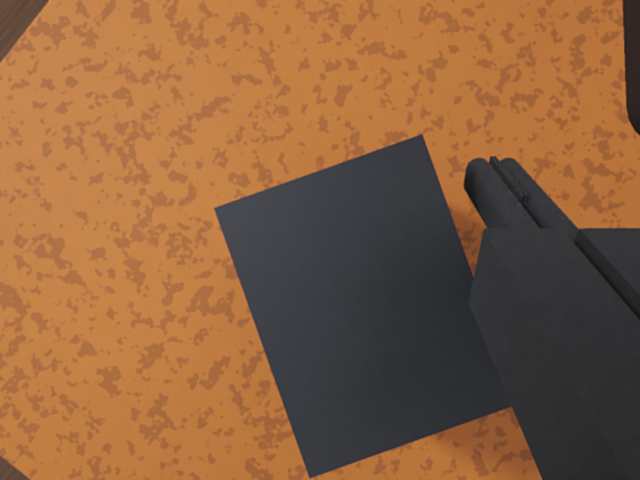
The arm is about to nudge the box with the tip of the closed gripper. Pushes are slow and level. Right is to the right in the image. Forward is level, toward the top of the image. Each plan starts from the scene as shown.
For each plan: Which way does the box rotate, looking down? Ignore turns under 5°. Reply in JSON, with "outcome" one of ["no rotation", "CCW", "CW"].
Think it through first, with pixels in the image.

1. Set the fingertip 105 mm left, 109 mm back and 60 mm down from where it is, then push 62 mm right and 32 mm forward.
Center of mass: [353, 289]
Path: [215, 430] to [351, 359]
Looking along the push, its line passes 33 mm right of the center of mass.
Pushing on the right turns it counterclockwise.
Answer: {"outcome": "CCW"}

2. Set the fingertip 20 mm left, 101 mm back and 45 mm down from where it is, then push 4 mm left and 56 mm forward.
Center of mass: [353, 289]
Path: [406, 424] to [398, 294]
Looking along the push, its line passes 20 mm right of the center of mass.
Pushing on the right turns it counterclockwise.
Answer: {"outcome": "CCW"}
